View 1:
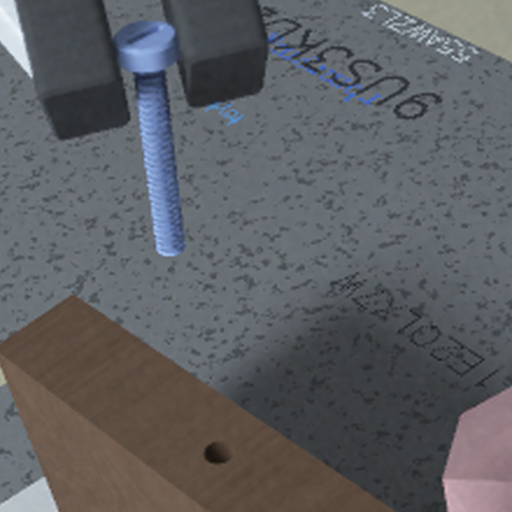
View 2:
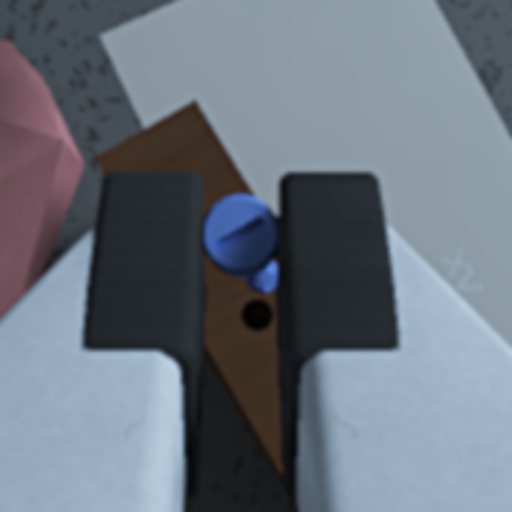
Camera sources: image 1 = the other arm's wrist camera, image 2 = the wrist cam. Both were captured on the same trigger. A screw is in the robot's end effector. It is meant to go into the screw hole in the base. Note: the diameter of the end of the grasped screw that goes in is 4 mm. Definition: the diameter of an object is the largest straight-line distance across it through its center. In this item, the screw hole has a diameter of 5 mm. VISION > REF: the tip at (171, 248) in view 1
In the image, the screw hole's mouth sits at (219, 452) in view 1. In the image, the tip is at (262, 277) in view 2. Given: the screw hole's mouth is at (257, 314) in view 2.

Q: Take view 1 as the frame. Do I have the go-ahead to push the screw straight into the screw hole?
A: Not yet. Tilt the screw's rear end 5° left, pivoting on its tip. Then push it straight in.
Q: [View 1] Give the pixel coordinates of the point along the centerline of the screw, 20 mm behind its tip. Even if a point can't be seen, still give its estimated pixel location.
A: (154, 113)
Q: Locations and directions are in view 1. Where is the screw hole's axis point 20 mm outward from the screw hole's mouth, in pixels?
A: (197, 360)
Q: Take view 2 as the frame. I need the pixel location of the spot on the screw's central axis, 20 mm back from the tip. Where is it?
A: (248, 250)
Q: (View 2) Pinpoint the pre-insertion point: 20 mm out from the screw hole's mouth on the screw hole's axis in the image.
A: (259, 297)
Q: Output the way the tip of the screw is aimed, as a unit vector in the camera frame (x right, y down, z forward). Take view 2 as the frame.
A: [0.09, 0.25, 0.97]
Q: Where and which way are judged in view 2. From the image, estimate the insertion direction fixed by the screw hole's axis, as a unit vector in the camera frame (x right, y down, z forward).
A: [0.00, 0.25, 0.97]
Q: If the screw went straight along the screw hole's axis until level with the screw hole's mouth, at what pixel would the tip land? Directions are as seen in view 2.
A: (257, 316)
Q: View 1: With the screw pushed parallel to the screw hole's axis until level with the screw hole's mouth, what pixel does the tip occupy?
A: (218, 451)
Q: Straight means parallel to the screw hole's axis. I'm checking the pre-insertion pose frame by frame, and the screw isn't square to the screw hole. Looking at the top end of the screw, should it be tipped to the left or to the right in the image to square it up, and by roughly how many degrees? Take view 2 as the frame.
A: To the right, about 5°
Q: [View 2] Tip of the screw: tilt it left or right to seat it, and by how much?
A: Left by 5°
